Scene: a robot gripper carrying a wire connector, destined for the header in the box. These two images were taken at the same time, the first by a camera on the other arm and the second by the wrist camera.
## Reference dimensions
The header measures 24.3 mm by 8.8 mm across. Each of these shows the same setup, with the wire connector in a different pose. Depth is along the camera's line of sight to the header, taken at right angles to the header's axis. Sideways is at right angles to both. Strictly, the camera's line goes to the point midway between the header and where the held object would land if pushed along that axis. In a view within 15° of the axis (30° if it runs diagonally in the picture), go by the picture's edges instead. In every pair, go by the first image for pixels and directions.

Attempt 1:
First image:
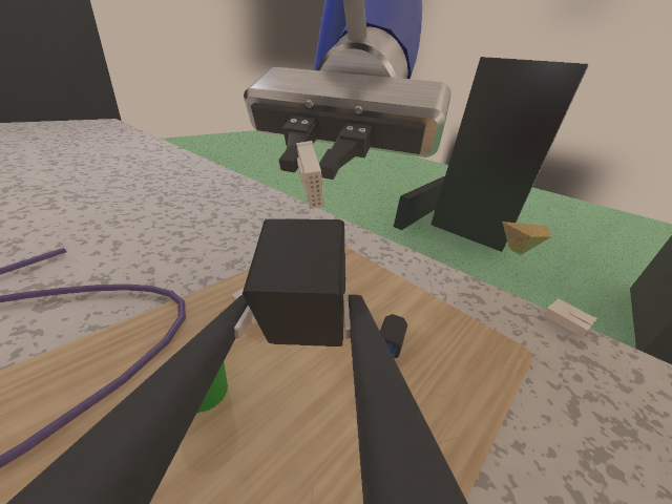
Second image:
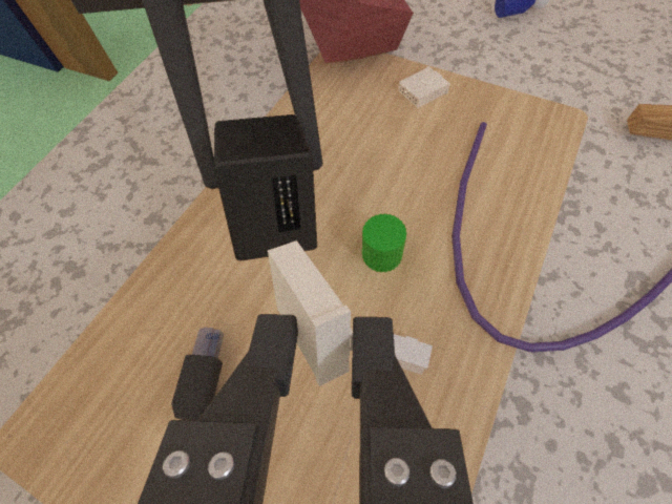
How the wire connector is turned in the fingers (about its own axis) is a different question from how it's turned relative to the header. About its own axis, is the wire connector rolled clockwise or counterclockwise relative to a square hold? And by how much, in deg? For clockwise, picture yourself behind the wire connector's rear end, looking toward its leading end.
1° clockwise
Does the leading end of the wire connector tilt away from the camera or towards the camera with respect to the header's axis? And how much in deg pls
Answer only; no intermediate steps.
5° towards

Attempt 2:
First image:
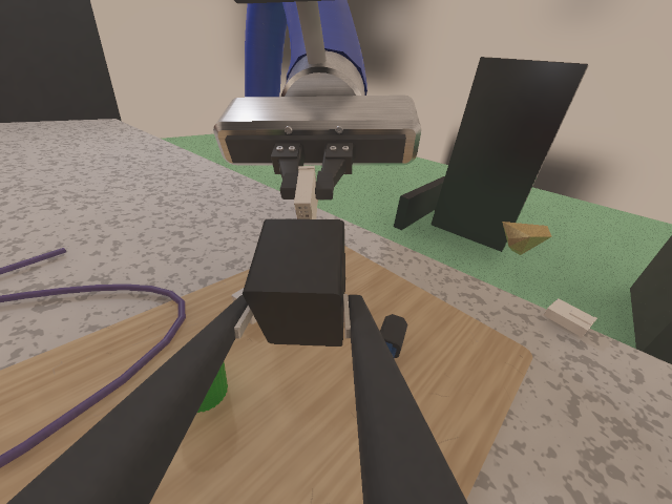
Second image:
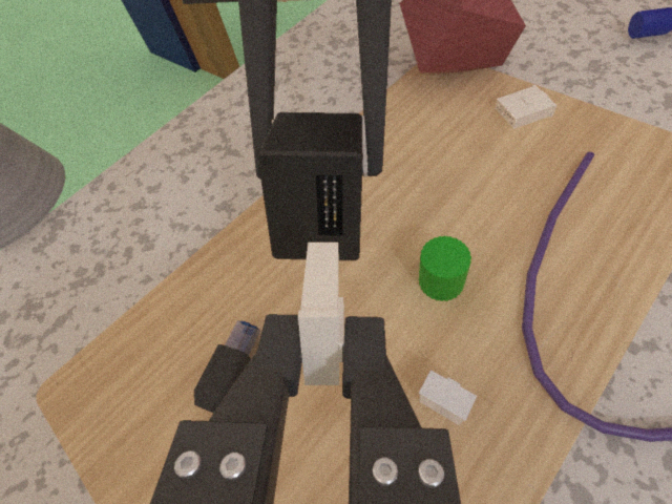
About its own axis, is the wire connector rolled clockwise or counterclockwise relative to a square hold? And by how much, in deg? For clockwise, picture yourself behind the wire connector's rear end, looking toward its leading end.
0°
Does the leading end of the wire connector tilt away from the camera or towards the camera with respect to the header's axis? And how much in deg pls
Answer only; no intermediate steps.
1° away

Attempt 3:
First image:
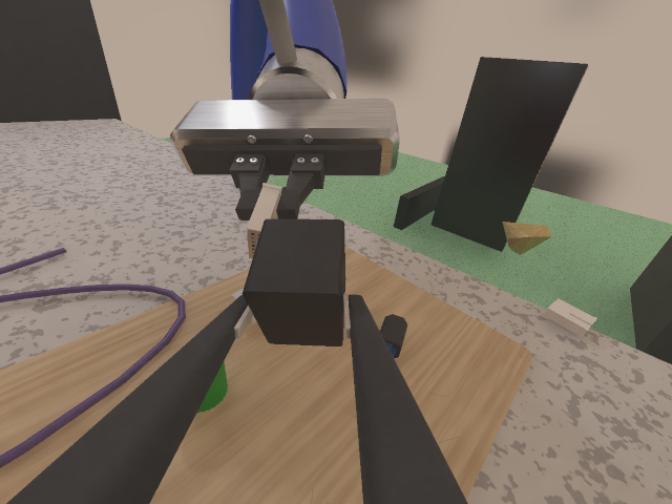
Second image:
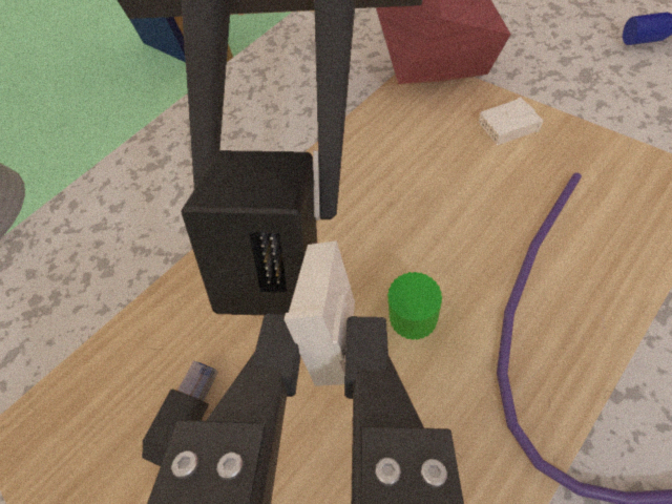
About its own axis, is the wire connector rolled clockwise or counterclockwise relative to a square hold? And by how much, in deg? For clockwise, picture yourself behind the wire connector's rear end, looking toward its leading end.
14° counterclockwise
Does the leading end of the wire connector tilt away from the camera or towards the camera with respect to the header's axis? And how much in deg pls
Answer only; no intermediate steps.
4° away

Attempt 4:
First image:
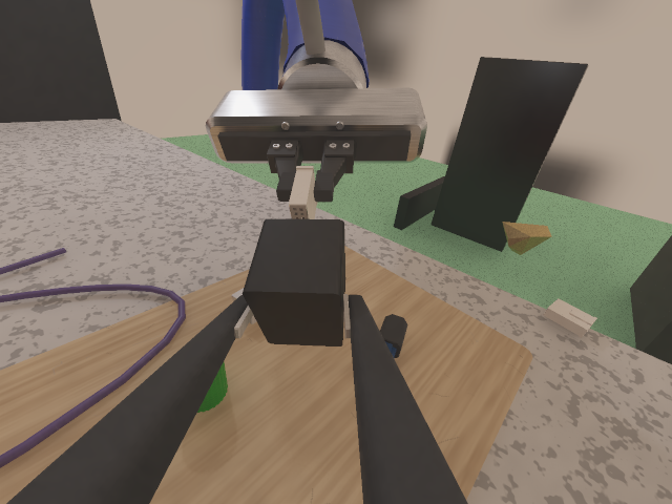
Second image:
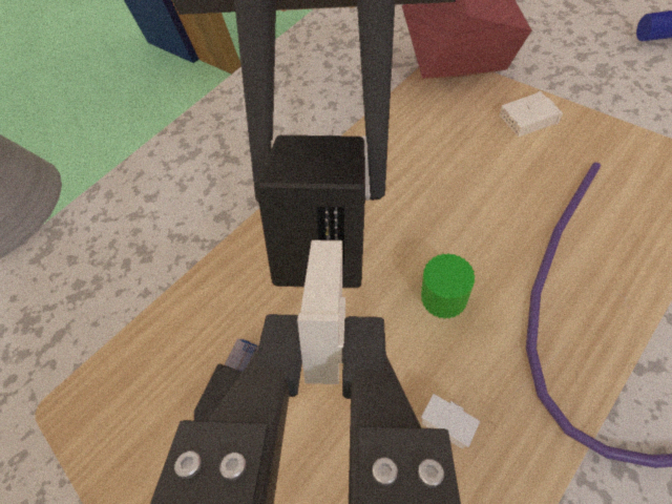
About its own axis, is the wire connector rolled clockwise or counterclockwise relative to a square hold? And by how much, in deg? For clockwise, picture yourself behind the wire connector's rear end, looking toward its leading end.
0°
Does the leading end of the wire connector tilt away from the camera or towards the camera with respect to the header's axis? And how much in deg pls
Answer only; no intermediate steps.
0°

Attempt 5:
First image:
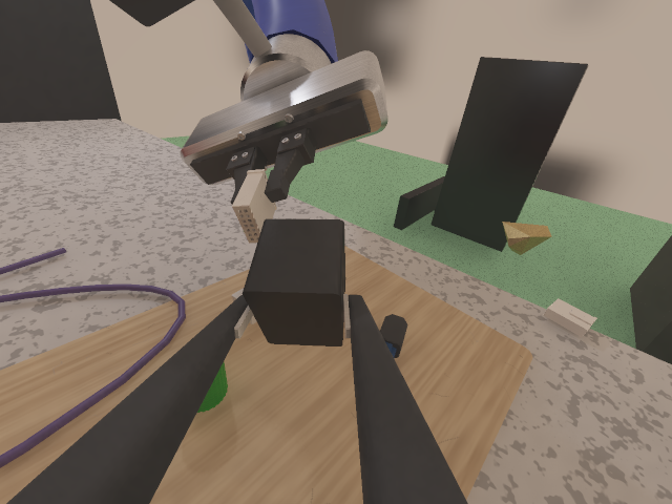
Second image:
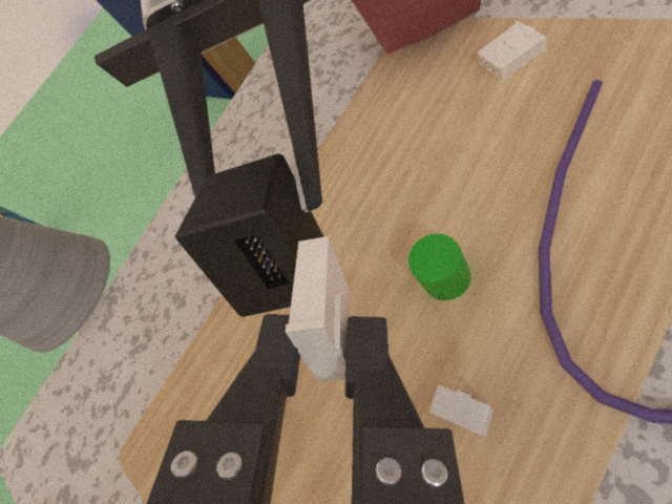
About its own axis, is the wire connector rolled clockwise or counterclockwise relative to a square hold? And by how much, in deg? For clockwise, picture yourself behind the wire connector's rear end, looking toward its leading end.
14° counterclockwise
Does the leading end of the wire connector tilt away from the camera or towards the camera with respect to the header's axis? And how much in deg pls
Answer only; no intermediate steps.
4° towards

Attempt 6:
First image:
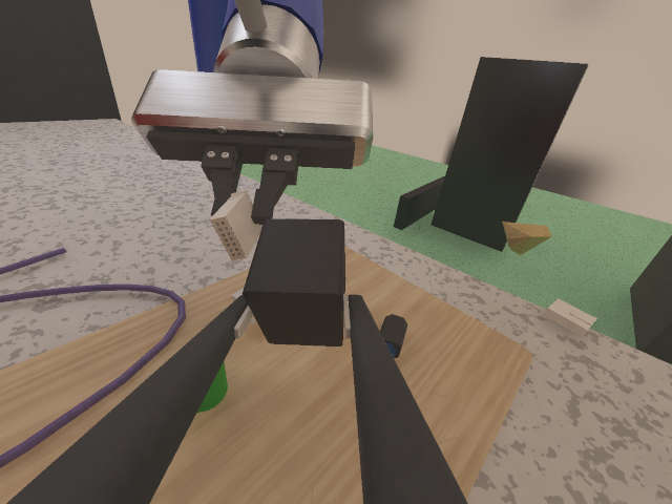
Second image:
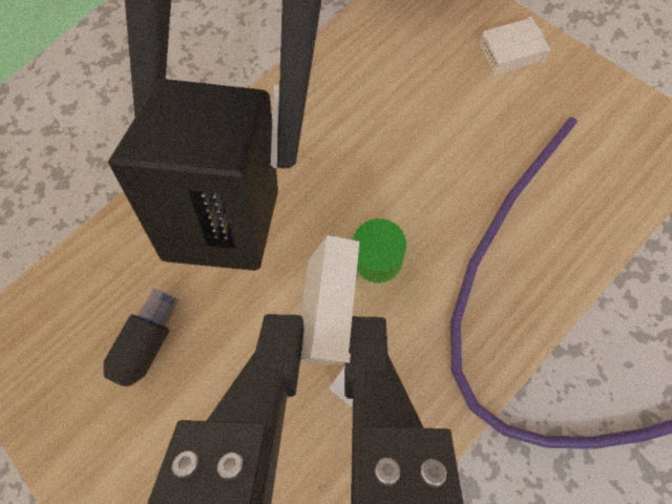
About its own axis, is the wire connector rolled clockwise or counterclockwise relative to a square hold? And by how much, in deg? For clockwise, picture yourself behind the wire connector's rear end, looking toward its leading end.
17° clockwise
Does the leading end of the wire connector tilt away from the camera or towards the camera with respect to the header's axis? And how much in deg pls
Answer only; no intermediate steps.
15° towards
